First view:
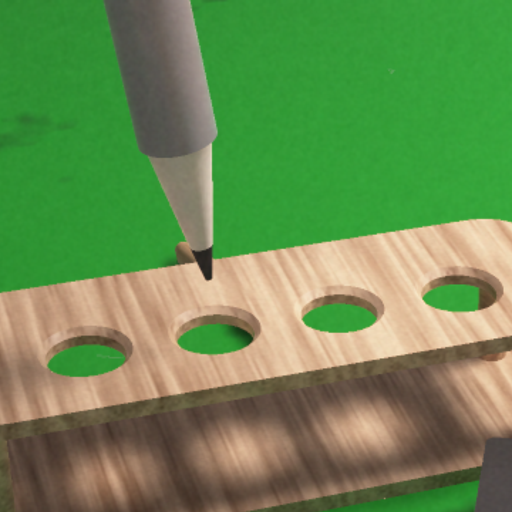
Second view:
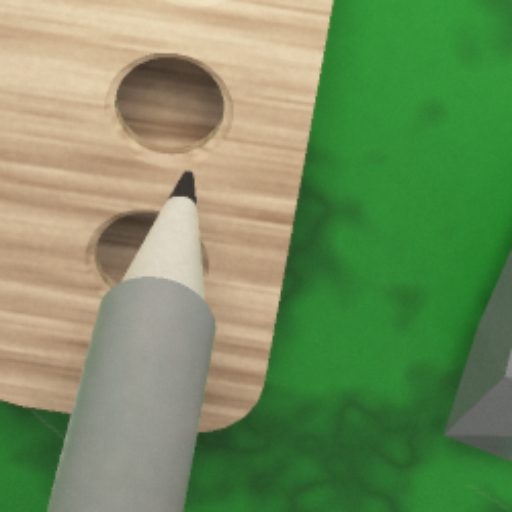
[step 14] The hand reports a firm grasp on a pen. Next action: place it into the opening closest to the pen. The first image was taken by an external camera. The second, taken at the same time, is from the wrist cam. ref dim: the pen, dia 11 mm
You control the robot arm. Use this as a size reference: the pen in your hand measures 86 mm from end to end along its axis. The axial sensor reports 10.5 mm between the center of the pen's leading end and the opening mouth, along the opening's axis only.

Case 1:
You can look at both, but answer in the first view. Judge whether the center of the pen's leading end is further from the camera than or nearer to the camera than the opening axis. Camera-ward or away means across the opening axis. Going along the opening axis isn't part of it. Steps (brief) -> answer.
The first view: leading end at [208, 278], opening at [214, 329]
The second view: leading end at [188, 174], opening at [168, 110]
Let g be the gap along the axis, d the offset away from the first view's camera, and s the offset to the right in the first view
s ≈ -0.5 mm
In the first view it looks 7.2 mm out along the axis: 0.85 g + 0.53 d = 7.2
In the second view it looks 3.0 mm across the axis (right is positive): -0.98 d + 0.19 s = 3.0
Solving: g = 10.4 mm, d = -3.2 mm
=> nearer
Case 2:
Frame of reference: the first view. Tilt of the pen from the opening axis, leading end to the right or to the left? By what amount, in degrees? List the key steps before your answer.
Leading end at [208, 278]
30 mm back along its center line: [166, 87]
If it were straight, that would be at [198, 85]
The difference has a component of 32.7 px to the left
At about 7.54 px/mm, that's 32.7 / 7.54 = 4.3 mm
Its back end leans asin(4.3 / 30) = 8° that way, so its leading end points to the right
=> 8° right
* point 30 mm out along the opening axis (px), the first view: [205, 145]
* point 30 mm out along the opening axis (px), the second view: [142, 265]
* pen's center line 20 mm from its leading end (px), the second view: [159, 306]
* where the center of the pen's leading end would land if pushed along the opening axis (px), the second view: [195, 124]
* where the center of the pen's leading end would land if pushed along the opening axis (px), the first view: [212, 341]
